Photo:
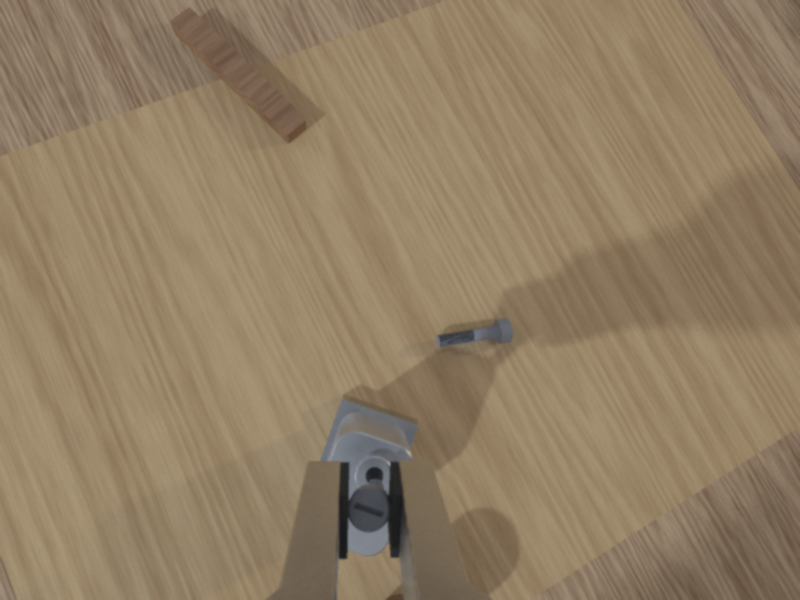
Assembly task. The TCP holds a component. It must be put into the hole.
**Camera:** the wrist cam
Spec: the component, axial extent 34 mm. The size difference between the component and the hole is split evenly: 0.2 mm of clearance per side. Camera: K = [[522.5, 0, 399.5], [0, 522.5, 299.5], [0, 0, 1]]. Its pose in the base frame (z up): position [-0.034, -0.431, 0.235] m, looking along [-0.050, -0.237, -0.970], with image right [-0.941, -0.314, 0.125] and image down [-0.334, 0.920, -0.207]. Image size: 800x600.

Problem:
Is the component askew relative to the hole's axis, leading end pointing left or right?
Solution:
Right
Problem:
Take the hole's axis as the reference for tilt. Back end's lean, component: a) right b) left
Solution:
b
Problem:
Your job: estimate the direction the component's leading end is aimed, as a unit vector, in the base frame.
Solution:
[-0.11, -0.06, -0.99]
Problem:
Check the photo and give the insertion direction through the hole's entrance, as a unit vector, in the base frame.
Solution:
[0.00, -0.18, -0.98]
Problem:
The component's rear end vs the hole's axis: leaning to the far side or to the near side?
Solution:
Near side
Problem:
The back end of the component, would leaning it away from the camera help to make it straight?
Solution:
Yes
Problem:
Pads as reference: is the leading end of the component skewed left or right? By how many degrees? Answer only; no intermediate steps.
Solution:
Right, 6°
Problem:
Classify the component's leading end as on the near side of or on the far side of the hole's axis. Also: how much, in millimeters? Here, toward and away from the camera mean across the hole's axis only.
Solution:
Far side, 1 mm
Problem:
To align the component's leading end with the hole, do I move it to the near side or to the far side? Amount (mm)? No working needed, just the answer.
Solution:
Near side, 1 mm
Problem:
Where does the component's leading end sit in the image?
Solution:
(375, 488)
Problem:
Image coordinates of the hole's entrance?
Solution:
(374, 476)
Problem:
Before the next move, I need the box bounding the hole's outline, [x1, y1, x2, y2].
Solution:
[365, 466, 383, 485]
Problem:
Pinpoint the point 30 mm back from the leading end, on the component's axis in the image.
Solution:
(369, 507)
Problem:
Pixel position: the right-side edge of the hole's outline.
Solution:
(383, 475)
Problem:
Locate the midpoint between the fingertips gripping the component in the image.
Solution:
(368, 492)
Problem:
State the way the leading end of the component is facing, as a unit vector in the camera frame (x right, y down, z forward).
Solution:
[0.00, 0.19, 0.98]
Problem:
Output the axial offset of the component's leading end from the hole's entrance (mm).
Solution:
9 mm
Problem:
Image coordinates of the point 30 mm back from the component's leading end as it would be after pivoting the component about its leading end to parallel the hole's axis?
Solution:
(377, 524)
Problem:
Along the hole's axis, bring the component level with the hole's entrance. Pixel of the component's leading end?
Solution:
(374, 479)
